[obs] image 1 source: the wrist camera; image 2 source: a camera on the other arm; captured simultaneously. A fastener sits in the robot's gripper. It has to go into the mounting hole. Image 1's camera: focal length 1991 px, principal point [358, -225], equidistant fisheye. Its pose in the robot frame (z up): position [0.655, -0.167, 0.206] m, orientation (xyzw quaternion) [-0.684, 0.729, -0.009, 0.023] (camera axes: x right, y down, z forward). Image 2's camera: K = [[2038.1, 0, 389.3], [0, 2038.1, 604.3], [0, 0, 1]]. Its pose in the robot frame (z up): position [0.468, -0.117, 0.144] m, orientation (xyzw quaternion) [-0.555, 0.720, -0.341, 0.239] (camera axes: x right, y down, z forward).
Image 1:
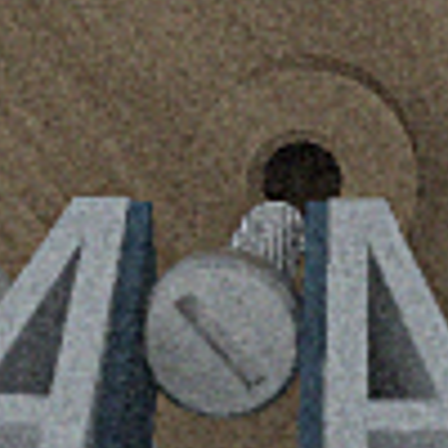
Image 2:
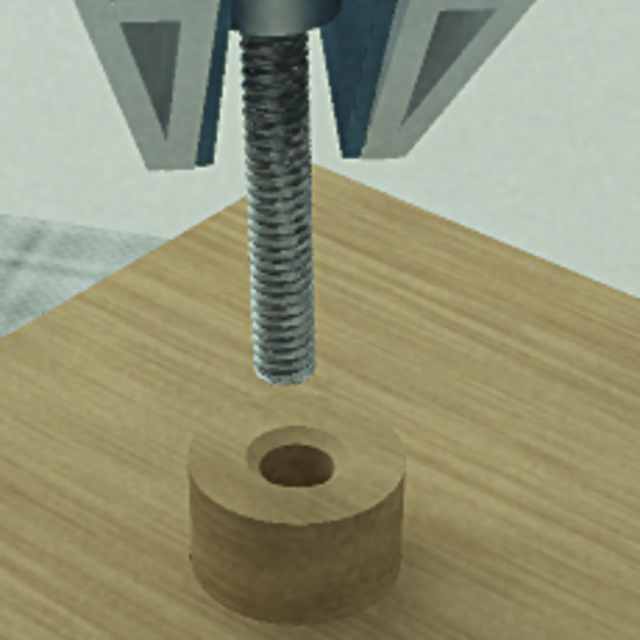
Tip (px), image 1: [274, 232]
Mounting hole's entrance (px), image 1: [301, 183]
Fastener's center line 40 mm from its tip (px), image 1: [220, 339]
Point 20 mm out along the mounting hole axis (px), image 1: [288, 221]
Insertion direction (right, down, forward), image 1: [0.02, 0.04, 1.00]
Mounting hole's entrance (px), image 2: [297, 456]
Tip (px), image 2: [284, 370]
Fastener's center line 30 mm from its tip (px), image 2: [275, 76]
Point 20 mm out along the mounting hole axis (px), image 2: [298, 283]
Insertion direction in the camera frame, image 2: [-0.03, 0.76, 0.65]
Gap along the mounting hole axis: 12.1 mm
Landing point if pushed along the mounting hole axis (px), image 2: [284, 472]
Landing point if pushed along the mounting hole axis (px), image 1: [283, 208]
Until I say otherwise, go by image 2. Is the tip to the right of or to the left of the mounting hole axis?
Left
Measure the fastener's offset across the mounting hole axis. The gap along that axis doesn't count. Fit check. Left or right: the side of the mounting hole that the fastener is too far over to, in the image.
Left
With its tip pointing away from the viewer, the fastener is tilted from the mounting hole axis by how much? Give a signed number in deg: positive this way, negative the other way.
0
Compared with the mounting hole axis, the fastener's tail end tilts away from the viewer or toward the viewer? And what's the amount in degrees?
0 degrees
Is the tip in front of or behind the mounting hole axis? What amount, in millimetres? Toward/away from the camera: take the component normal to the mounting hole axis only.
In front, 2.7 mm
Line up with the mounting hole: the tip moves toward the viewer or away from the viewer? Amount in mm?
Away, 2.7 mm
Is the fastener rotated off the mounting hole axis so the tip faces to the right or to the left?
Right
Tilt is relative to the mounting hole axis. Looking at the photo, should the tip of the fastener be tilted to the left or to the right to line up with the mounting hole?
To the left.
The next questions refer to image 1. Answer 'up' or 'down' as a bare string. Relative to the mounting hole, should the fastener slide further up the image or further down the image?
up
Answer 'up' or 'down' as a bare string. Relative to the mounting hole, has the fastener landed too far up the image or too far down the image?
down
